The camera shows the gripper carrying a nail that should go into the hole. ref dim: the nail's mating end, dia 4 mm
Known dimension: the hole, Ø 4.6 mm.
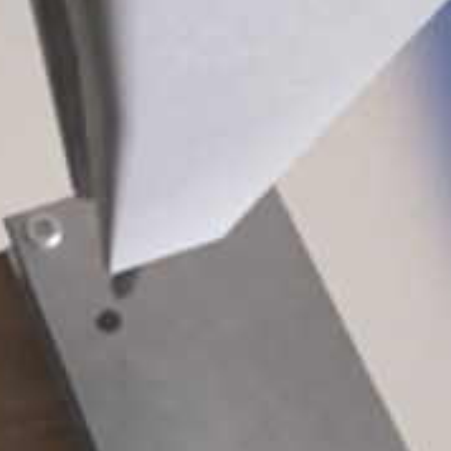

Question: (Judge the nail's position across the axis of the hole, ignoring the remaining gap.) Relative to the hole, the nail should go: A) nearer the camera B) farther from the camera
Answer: B
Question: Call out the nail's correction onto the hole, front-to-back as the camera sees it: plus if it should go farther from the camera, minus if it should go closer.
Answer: +1.6 mm
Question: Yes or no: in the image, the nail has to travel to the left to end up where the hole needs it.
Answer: Yes
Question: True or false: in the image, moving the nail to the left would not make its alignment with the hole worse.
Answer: True
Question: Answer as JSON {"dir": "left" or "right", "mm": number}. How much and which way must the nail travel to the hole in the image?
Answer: {"dir": "left", "mm": 1.0}
